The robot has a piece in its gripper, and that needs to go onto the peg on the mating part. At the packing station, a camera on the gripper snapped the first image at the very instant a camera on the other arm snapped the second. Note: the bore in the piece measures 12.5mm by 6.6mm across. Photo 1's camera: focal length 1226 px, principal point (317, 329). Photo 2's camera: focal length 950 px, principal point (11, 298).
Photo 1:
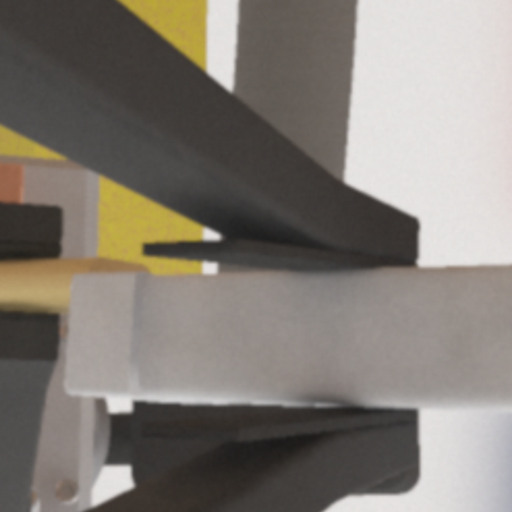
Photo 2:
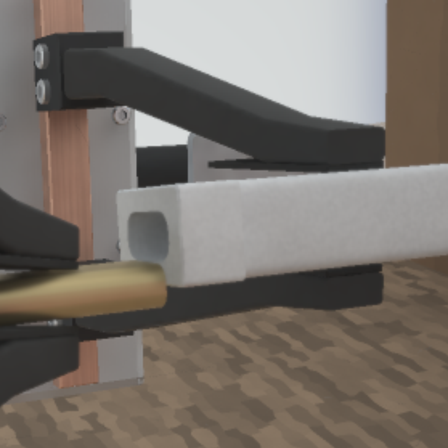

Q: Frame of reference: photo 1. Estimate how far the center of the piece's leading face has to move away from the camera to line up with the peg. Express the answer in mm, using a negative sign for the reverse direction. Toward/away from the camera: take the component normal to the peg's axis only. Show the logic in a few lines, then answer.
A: Photo 1: leading end at (122, 340), peg at (121, 285)
Photo 2: leading end at (147, 236), peg at (146, 283)
Let g be the gap along the axis, d the offset away from photo 1's camera, and s the offset downward in photo 1
s ≈ 6.3 mm
In photo 1 it looks -0.1 mm out along the axis: 0.78 g + 0.63 d - 0.02 s = -0.1
In photo 2 it looks 0.8 mm out along the axis: 0.91 g + 0.41 d + 0.09 s = 0.8
Solving: g = 0.5 mm, d = -0.6 mm
Answer: 0.6
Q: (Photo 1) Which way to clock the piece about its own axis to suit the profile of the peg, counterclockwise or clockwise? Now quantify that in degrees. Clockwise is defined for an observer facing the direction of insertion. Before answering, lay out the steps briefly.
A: Across its leading end, its midline runs from (119, 398) to (126, 283)
Matched to the peg, that would run from (120, 398) to (124, 283)
So it's rolled about 2° clockwise
Answer: 2° counterclockwise
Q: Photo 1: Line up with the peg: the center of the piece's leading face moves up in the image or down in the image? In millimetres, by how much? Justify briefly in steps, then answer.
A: Leading end at (122, 340), peg at (121, 285)
Gap along the axis ≈ 0.5 mm
Pushed straight on, it lands at (119, 340)
Its miss has a component of 55.0 px down in the image
Scale that way ≈ 8.79 px/mm
Offset = 55.0 / 8.79 = 6.3 mm
Answer: 6.3 mm up
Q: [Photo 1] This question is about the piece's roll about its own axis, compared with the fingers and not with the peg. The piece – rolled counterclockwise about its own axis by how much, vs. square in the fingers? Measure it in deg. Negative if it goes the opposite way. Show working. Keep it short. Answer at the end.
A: Across its leading end, its midline runs from (119, 398) to (126, 283)
Square in the fingers, that would run from (122, 398) to (122, 283)
So it's rolled about 5° clockwise
Answer: -5
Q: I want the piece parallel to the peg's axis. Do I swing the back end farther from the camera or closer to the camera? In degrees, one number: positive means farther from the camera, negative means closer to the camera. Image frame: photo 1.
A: 0
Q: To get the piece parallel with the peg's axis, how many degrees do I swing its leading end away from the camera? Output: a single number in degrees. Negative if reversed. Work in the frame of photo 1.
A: 0
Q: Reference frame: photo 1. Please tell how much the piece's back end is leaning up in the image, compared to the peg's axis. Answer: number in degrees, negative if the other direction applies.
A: 0
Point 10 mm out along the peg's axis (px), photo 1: (193, 284)
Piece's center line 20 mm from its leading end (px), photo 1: (271, 341)
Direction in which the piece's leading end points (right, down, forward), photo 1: [-0.86, 0.00, 0.50]
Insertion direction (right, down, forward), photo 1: [-0.87, 0.00, 0.50]
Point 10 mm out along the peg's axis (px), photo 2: (212, 275)
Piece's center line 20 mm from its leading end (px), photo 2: (276, 223)
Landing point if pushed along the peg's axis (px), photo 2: (143, 236)
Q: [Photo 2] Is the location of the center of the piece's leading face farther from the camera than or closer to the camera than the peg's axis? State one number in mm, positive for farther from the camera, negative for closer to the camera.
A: -0.6
